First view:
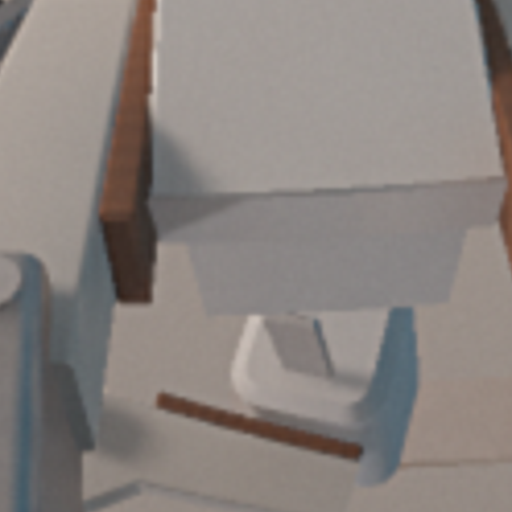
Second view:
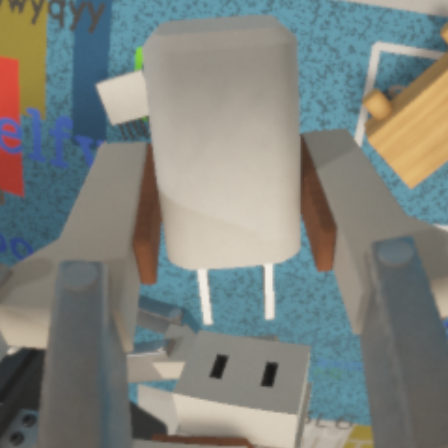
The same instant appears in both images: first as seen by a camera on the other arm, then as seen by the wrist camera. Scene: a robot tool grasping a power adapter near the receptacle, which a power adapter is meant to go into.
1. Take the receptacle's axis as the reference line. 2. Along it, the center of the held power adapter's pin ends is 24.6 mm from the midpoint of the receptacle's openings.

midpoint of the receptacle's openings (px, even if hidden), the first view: (318, 172)
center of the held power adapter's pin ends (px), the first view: (304, 270)
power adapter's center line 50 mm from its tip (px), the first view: (342, 397)
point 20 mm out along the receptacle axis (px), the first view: (320, 252)
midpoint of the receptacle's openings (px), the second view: (244, 370)
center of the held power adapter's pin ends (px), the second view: (238, 312)
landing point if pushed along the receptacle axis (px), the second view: (241, 376)
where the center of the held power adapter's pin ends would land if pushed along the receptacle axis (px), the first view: (299, 175)
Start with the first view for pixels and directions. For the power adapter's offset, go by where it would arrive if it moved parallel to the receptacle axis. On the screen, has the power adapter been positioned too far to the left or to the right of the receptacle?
It has been positioned too far to the left.
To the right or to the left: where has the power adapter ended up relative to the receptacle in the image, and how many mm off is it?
To the left, 1.9 mm
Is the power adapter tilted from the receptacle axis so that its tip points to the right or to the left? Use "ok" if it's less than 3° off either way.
left
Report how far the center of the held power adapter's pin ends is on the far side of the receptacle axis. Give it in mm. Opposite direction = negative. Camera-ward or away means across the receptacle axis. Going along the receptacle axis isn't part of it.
-0.2
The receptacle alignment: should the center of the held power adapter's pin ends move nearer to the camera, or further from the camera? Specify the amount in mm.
further, 0.2 mm
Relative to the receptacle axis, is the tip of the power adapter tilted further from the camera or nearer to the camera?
further
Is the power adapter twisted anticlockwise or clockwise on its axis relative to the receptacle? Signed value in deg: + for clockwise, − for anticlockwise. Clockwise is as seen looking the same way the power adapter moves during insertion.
-18
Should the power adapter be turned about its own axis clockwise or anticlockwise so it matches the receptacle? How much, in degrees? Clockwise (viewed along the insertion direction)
clockwise, 18°
